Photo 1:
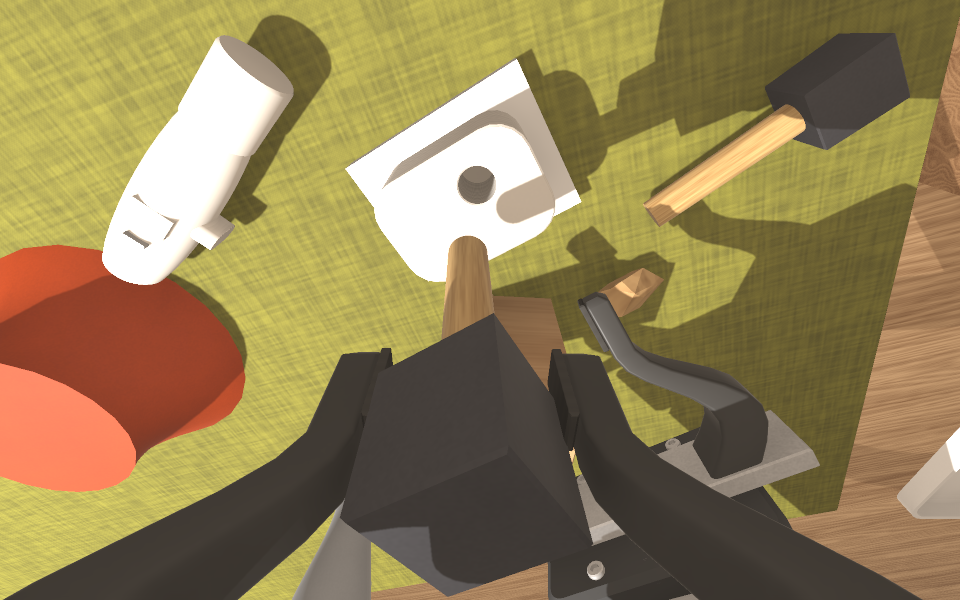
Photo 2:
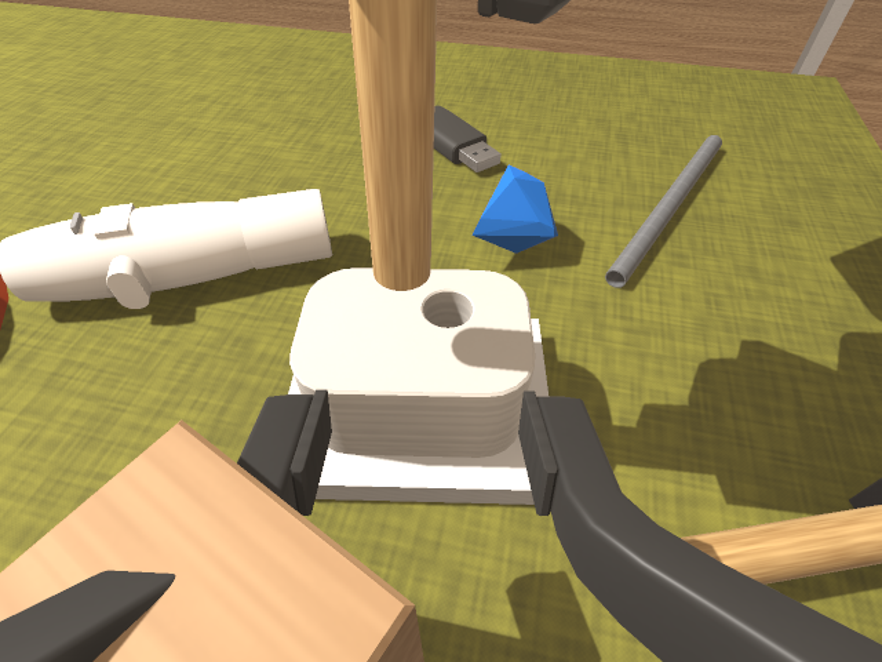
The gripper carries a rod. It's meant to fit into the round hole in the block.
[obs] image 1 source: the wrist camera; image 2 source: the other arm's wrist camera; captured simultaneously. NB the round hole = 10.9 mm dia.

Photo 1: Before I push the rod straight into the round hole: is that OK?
No. Move the rod 2 mm right and 12 mm towards the camera. Then slide it straight in.

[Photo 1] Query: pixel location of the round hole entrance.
[477, 185]

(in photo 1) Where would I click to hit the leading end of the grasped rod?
[467, 253]

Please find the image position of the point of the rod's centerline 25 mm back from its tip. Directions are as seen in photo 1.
[468, 304]

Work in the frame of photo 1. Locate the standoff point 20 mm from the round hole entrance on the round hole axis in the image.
[477, 210]

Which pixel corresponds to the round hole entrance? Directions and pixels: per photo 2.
[447, 307]

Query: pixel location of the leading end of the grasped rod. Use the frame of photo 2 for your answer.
[401, 271]

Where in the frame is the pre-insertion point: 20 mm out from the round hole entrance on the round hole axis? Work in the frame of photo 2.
[448, 234]

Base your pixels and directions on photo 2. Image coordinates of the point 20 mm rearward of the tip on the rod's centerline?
[398, 169]

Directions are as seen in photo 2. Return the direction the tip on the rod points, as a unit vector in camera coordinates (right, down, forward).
[-0.03, 0.66, 0.75]

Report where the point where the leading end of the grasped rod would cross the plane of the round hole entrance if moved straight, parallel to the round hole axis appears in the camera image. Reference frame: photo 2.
[407, 339]

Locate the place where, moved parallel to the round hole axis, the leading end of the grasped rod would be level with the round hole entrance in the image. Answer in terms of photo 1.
[468, 225]

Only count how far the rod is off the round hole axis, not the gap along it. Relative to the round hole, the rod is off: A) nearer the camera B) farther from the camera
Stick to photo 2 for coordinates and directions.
A

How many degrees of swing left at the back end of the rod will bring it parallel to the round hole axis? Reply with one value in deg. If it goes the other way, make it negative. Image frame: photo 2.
2

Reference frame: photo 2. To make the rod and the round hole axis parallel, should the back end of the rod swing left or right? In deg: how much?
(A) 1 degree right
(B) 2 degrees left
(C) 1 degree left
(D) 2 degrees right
B

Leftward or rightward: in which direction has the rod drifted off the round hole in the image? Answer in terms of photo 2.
Leftward
